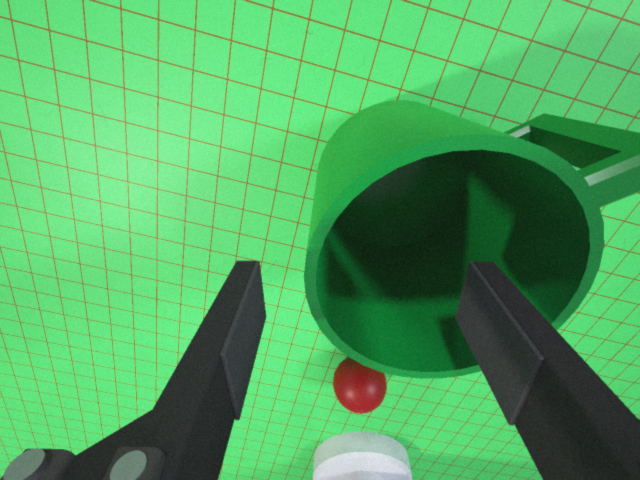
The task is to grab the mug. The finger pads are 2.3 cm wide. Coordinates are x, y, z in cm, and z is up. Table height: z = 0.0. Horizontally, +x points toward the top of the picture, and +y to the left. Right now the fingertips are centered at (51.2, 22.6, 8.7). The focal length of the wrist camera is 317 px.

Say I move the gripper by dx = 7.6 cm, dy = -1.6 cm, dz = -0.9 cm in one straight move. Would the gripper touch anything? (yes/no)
yes

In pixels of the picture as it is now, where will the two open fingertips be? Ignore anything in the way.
(310, 11) and (586, 4)

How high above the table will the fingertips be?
7.8 cm

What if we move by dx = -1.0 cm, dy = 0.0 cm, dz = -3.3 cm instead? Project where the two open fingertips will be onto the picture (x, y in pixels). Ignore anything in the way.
(279, 261) and (428, 262)

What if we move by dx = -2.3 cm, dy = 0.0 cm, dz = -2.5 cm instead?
(278, 296) and (428, 297)

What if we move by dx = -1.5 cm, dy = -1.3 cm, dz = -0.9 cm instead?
(305, 307) and (479, 308)

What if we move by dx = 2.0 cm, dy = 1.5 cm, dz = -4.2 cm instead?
(241, 188) and (396, 187)

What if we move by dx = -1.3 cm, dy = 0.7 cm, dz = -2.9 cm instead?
(262, 273) and (413, 274)

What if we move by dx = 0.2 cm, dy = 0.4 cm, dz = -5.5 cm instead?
(275, 216) and (410, 215)

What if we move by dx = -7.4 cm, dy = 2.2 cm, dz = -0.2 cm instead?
(230, 420) and (374, 422)

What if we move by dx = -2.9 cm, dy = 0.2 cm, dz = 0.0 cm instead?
(265, 353) and (440, 355)
